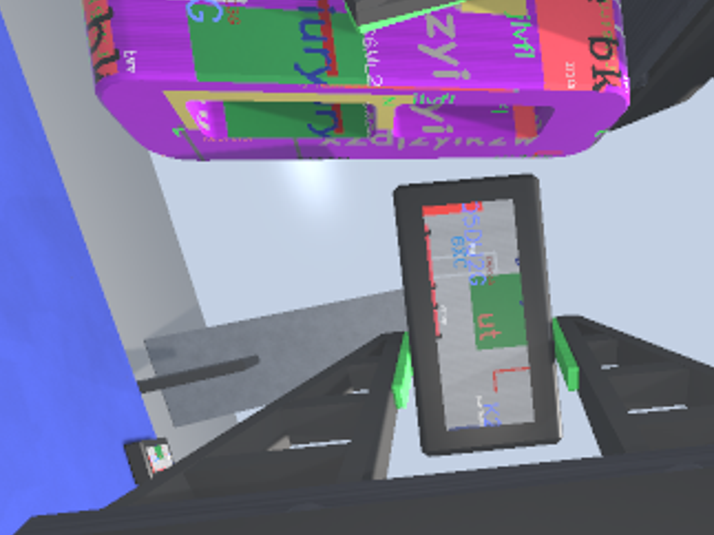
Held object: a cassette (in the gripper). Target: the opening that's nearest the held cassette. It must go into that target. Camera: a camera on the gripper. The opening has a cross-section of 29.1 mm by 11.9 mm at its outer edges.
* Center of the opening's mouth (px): (473, 122)
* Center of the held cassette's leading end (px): (466, 187)
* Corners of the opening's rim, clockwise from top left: (395, 103), (558, 106), (537, 138), (392, 138)
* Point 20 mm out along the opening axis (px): (486, 231)
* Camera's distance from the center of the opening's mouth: 11.0 cm
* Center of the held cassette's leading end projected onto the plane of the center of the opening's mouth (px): (460, 143)
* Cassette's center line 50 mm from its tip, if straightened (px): (496, 434)

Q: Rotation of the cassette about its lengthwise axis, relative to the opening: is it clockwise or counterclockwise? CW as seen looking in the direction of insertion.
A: Counterclockwise

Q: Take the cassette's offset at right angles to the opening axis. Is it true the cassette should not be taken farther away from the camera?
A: Yes

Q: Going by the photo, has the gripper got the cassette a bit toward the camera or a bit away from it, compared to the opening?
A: A bit away from the camera, 7.6 mm.

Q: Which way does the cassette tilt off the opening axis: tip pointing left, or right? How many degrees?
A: Right, 1.1 degrees

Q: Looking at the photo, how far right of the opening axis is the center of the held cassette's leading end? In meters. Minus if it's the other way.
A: -0.0028

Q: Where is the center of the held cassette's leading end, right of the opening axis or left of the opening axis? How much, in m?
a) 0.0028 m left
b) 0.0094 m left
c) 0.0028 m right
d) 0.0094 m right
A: a

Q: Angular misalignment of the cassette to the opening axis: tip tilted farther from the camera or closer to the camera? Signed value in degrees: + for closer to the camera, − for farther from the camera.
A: 0.6
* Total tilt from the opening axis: 1.3 degrees
